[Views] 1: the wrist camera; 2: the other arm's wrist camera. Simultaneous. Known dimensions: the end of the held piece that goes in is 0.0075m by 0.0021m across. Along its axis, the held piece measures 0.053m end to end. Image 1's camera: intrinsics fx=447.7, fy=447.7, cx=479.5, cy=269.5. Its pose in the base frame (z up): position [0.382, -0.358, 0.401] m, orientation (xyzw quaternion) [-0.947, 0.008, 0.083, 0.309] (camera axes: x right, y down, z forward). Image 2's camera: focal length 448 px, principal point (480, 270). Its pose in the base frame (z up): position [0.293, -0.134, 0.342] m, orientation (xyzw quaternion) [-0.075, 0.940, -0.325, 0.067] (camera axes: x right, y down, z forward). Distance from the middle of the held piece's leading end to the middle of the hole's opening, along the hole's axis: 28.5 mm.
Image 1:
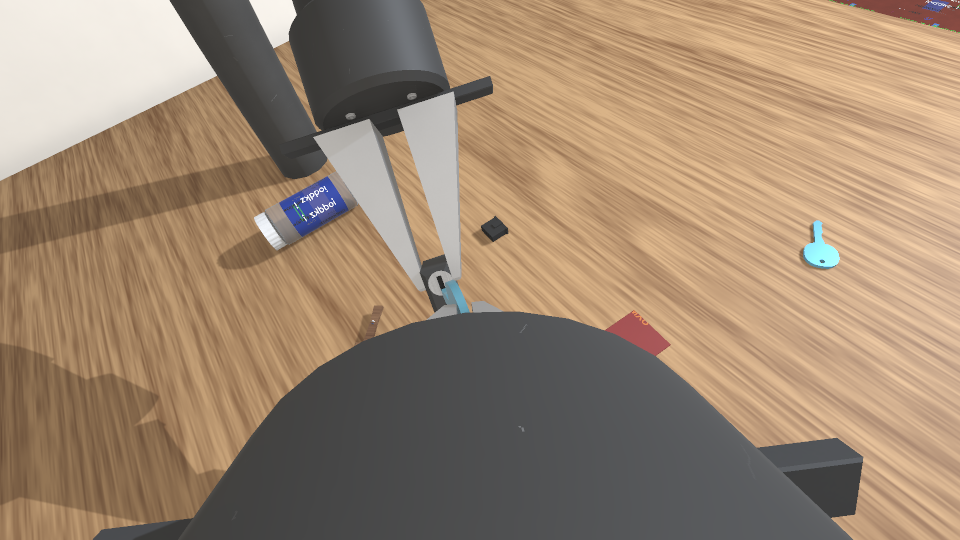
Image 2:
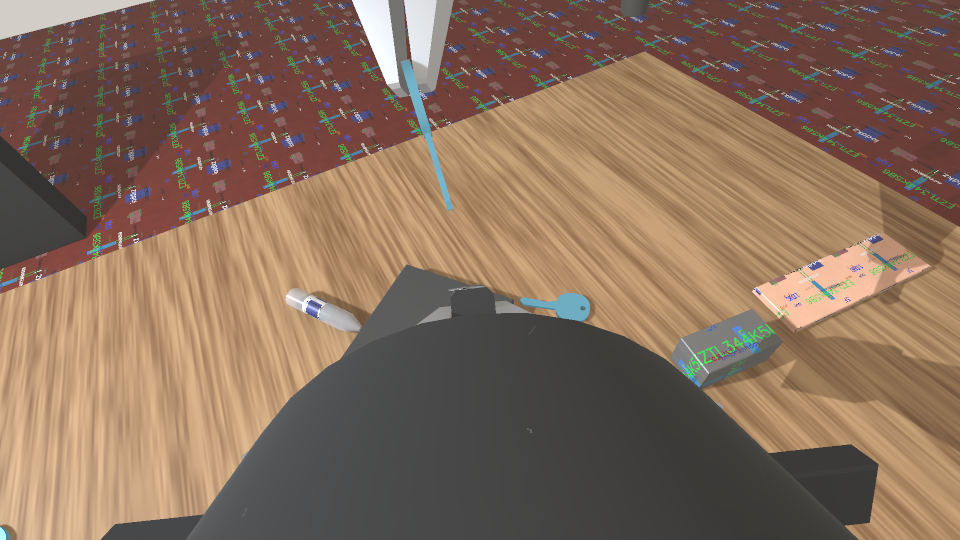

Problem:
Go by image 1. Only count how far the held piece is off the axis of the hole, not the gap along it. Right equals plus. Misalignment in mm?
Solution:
2.4 mm
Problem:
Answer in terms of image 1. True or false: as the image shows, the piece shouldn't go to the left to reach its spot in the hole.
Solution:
False
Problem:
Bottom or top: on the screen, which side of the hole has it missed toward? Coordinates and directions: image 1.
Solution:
top
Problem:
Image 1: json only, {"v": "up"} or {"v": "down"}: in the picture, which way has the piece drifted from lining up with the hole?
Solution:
{"v": "up"}
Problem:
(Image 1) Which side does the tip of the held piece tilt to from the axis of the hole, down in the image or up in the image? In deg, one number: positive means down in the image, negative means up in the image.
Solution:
5
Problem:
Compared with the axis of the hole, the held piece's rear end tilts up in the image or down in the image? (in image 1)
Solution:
Up
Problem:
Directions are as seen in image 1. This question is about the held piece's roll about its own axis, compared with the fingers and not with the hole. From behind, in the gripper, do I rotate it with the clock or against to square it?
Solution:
with
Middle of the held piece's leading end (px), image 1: (444, 293)
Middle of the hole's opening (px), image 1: (441, 283)
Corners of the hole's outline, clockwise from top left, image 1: (436, 276), (440, 275), (446, 289), (441, 291)
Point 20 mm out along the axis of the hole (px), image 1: (440, 293)
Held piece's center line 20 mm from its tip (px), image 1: (452, 302)
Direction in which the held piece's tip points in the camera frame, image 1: [-0.23, -0.13, 0.96]
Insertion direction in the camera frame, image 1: [-0.06, -0.22, 0.97]
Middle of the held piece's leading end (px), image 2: (450, 210)
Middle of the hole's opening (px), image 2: (466, 288)
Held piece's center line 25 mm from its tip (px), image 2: (430, 142)
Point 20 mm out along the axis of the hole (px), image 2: (461, 233)
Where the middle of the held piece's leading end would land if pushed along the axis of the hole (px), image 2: (458, 289)
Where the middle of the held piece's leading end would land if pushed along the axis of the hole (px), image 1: (445, 279)
